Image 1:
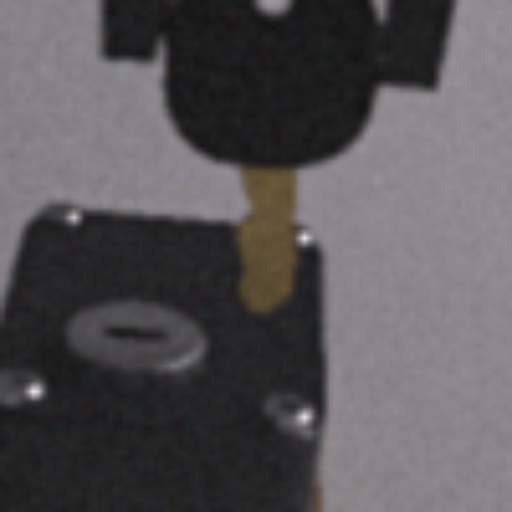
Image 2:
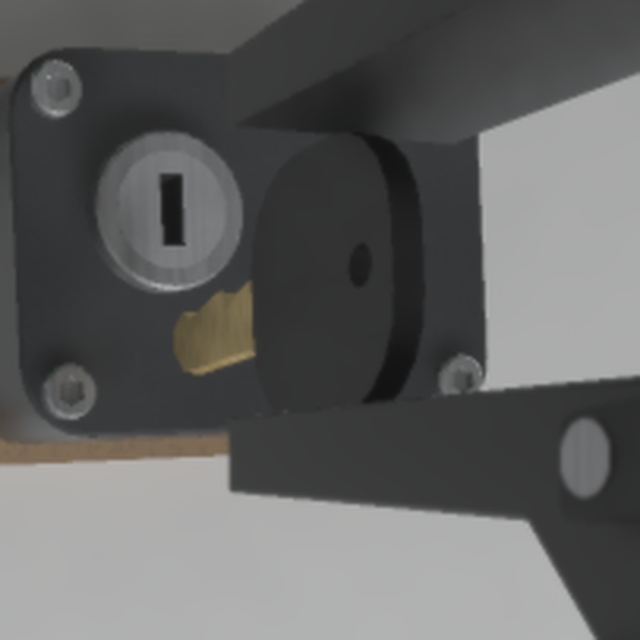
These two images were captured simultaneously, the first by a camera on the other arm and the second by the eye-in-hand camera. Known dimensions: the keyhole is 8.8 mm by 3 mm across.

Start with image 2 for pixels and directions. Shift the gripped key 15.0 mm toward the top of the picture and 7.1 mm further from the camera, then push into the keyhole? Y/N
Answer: No. Tilt the gripped key's rear end 3 deg toward the bottom of the picture and 3 deg nearer to the camera, pivoting on its tip. Roll it 3 deg anticlockwise, as seen from its rear end. Then make that move, and push it straight in.
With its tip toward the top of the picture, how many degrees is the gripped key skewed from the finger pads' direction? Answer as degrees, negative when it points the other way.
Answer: -4
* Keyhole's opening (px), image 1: [135, 334]
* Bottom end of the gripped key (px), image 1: [260, 307]
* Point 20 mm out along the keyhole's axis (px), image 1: [147, 202]
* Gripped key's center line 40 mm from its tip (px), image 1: [272, 15]
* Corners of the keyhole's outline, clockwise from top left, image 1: [104, 326], [167, 331], [166, 342], [102, 336]
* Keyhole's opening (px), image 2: [172, 209]
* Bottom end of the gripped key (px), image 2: [182, 341]
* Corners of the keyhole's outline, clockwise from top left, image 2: [159, 172], [181, 173], [185, 246], [162, 246]
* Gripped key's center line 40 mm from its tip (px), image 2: [364, 270]
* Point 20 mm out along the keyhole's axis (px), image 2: [244, 178]
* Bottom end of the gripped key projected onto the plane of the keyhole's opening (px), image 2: [158, 347]
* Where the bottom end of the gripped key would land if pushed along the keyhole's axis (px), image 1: [254, 354]
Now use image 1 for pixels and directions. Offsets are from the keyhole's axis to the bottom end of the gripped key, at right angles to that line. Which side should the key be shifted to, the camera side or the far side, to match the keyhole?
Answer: The far side, 2.5 mm.
